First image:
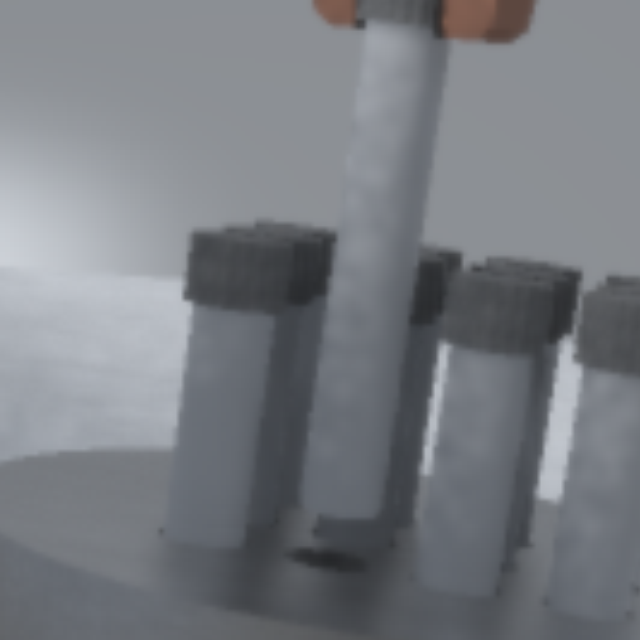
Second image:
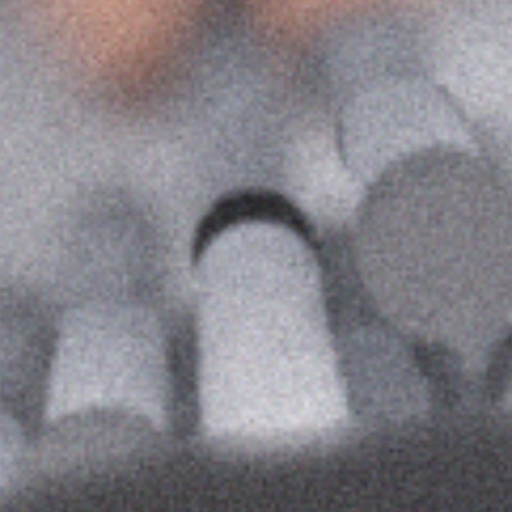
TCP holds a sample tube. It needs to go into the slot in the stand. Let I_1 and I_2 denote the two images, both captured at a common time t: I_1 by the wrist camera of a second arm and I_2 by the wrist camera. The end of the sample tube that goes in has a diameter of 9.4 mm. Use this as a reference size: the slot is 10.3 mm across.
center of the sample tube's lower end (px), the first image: [339, 511]
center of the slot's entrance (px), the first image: [328, 560]
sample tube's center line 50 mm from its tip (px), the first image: [404, 62]
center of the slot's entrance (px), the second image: [254, 249]
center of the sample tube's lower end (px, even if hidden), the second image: [256, 277]
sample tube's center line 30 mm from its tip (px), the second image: [273, 409]
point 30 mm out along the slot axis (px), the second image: [269, 371]
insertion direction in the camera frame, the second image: [0.00, -0.34, 0.94]
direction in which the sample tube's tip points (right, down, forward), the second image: [0.00, -0.34, 0.94]
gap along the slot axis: 5.7 mm
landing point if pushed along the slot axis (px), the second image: [254, 257]
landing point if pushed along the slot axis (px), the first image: [332, 559]

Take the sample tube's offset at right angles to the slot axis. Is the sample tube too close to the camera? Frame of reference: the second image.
No.

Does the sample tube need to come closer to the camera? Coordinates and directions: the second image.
Yes.
